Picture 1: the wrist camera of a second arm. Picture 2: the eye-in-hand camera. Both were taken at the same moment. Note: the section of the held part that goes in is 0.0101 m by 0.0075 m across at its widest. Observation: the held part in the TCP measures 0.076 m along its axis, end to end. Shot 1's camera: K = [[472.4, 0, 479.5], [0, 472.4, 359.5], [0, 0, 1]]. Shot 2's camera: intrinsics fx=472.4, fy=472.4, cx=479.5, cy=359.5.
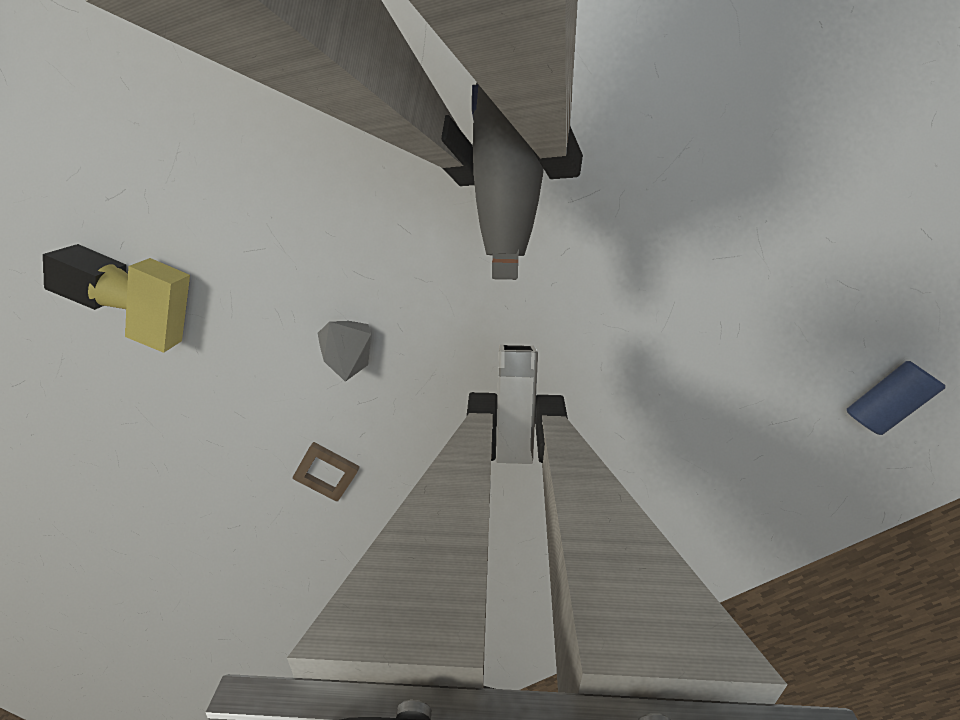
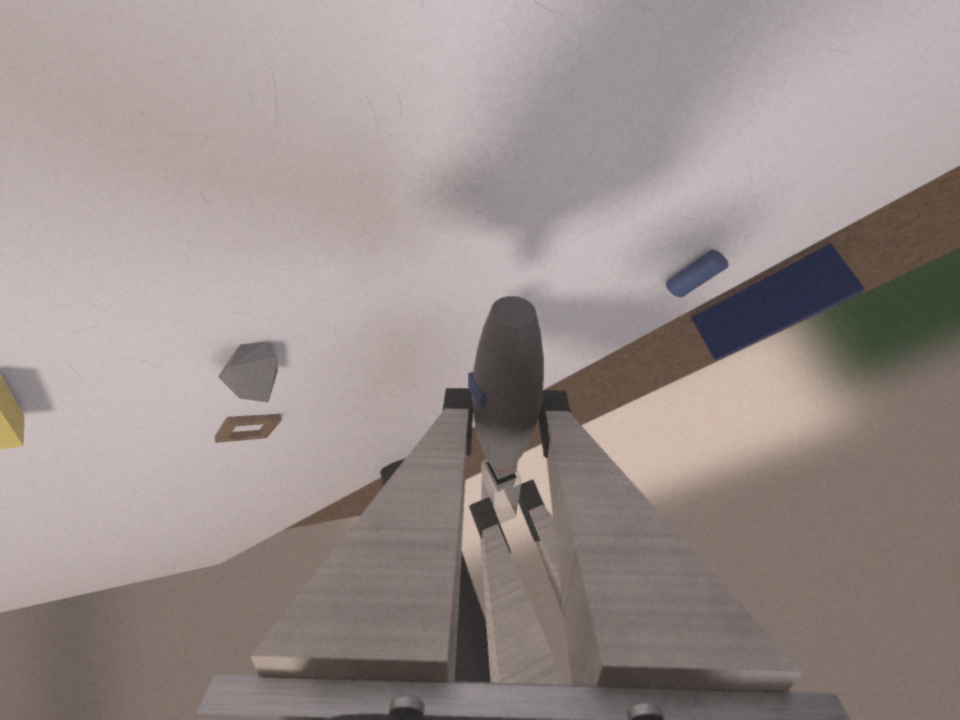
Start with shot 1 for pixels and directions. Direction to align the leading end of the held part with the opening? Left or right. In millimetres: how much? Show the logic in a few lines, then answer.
Tip at (504, 279), opening at (517, 347)
Gap along the axis ≈ 21.6 mm
Pushed straight in, it lands at (502, 351)
Its miss has a component of 15.5 px left
Scale that way ≈ 3.19 px/mm
Offset = 15.5 / 3.19 = 4.9 mm
Final answer: Right, 4.9 mm
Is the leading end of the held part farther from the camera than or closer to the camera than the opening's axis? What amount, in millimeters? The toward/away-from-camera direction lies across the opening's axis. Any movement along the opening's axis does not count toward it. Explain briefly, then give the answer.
Shot 1: tip at (504, 279), opening at (517, 347)
Shot 2: tip at (501, 465), opening at (501, 469)
Let g be the gap along the axis, d the offset away from shot 1's camera, and s the offset to the right in shot 1
s ≈ -4.9 mm
In shot 1 it looks 20.2 mm out along the axis: 0.99 g + 0.13 d = 20.2
In shot 2 it looks 1.7 mm out along the axis: 0.49 g + 0.77 d + 0.4 s = 1.7
Solving: g = 21.6 mm, d = -9.0 mm
Final answer: Closer, 9.0 mm
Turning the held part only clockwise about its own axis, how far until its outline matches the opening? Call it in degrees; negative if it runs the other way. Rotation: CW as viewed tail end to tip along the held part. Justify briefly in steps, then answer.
Across its tip, its midline runs from (492, 279) to (516, 279)
Matched to the opening, that would run from (492, 279) to (516, 279)
So it's rolled about 0°
Final answer: 0
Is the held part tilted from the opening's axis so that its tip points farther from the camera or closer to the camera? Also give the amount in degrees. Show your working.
If it were straight, the held part would be seen about 91° from end-on
It's seen about 91° from end-on
Its tail end leans 91 - 91 = 0°
Final answer: 0 degrees
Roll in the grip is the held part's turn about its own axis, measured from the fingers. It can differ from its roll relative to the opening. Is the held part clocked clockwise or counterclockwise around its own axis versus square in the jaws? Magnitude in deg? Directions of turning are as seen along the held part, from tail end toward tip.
Counterclockwise, 25 degrees
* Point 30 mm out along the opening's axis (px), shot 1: (521, 252)
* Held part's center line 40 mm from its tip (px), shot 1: (509, 136)
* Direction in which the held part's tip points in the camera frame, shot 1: [-0.03, 0.99, 0.16]
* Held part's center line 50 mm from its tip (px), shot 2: (508, 377)
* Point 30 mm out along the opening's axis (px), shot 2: (504, 429)
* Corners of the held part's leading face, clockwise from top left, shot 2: (487, 457), (504, 451), (515, 472), (498, 479)
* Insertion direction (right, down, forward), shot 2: [0.00, 0.67, 0.74]
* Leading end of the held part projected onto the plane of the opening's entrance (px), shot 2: (499, 492)
